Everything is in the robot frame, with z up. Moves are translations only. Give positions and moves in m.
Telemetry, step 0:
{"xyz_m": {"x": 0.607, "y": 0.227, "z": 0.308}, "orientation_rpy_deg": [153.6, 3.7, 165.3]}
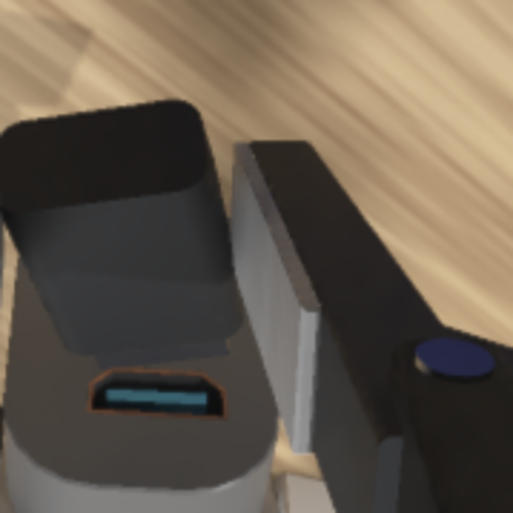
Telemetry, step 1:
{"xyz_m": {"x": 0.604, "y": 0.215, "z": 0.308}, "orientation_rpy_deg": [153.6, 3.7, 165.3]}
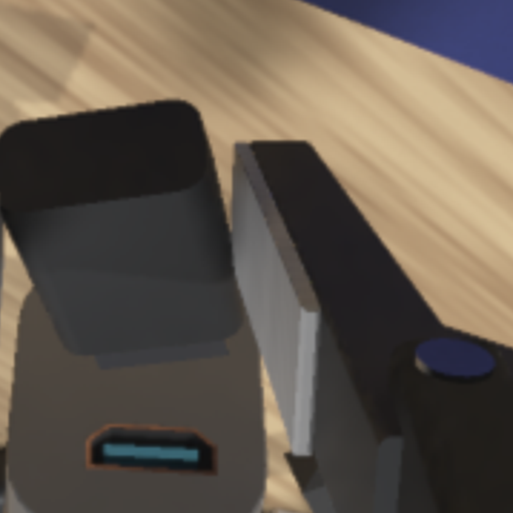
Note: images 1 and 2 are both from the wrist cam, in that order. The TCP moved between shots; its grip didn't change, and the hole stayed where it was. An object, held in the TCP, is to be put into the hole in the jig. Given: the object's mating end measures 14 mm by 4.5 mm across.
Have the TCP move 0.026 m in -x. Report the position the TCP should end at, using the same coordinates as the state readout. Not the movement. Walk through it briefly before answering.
Now at {"x": 0.604, "y": 0.215, "z": 0.308}
Move by {"x": -0.026, "y": 0.000, "z": 0.000}
x: 0.604 - 0.026 = 0.578
y: 0.215 + 0.000 = 0.215
z: 0.308 + 0.000 = 0.308
=> {"x": 0.578, "y": 0.215, "z": 0.308}
